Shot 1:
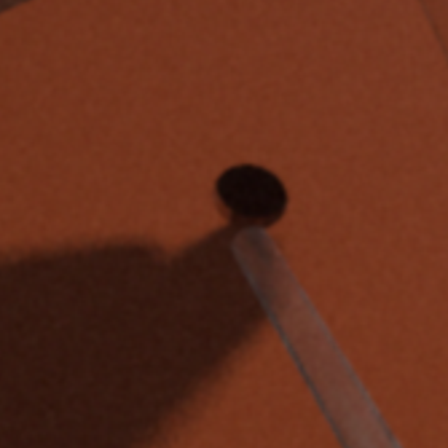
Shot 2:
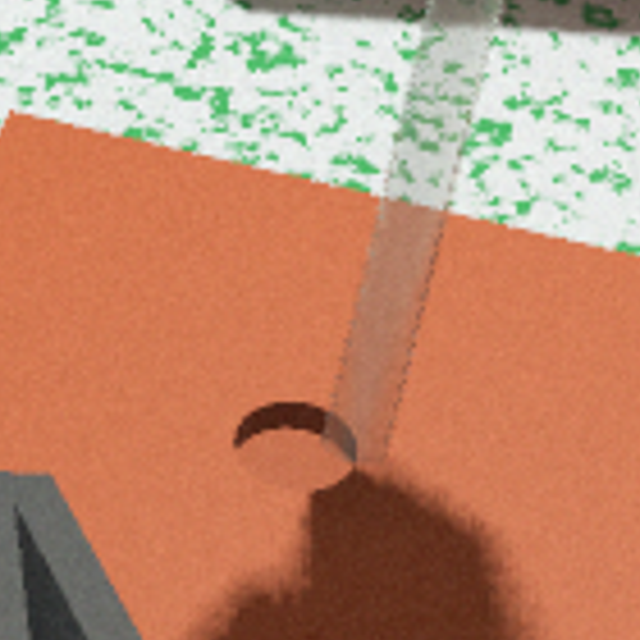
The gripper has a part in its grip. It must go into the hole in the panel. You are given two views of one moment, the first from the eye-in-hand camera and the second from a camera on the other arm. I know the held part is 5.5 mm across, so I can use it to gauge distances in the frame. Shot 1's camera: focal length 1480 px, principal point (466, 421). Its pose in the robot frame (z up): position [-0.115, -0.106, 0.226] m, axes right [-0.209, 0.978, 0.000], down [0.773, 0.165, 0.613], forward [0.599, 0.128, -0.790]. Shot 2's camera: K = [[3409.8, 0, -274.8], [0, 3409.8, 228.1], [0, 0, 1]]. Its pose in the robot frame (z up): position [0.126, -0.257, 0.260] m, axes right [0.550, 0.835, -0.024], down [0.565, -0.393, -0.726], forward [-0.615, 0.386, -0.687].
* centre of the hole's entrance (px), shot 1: (250, 197)
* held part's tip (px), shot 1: (252, 245)
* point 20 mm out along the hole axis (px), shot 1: (231, 276)
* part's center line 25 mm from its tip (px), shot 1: (299, 325)
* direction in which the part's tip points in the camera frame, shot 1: [-0.35, -0.48, 0.80]
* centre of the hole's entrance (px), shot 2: (295, 445)
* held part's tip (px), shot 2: (354, 448)
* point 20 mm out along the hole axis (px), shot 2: (318, 274)
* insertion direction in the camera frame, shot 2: [0.02, 0.73, 0.69]
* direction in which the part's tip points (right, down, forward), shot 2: [-0.14, 0.90, 0.41]
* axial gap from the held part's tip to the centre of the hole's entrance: 0.35 cm
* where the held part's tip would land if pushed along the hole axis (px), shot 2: (349, 477)
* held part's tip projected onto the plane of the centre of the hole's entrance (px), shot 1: (255, 232)
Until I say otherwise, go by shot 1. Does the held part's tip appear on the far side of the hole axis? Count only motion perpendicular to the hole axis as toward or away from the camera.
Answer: yes
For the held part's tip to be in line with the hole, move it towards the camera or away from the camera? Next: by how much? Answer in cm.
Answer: 0.52 cm towards
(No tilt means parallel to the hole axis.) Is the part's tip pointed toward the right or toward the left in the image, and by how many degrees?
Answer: Toward the left, 18°
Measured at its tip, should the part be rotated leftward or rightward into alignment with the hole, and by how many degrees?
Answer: Rightward, 18°
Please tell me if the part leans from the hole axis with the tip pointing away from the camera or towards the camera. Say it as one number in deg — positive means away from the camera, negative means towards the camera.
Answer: 12
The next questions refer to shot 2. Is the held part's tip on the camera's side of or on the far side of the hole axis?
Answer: camera's side
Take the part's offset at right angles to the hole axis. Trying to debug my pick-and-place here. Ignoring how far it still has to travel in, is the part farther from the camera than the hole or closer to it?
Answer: Closer
